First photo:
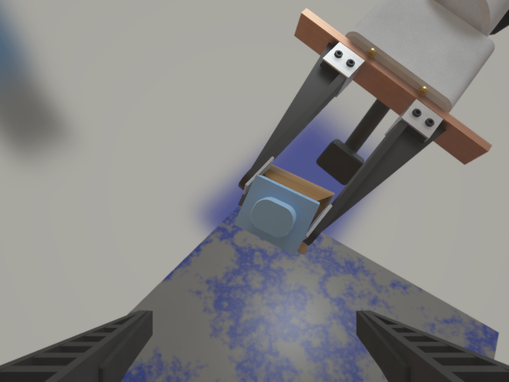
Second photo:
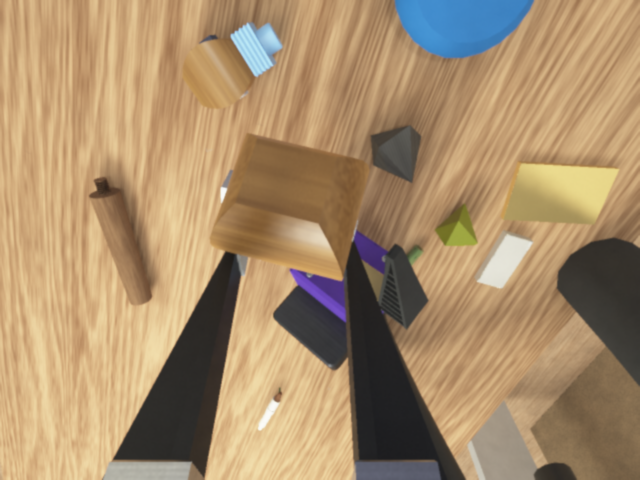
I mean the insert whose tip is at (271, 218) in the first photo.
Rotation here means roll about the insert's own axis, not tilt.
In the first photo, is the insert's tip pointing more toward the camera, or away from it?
toward

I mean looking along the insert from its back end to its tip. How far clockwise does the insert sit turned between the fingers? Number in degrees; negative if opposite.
15

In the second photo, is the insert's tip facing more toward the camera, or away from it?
away

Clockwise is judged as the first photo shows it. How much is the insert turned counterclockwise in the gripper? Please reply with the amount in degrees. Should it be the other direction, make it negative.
15
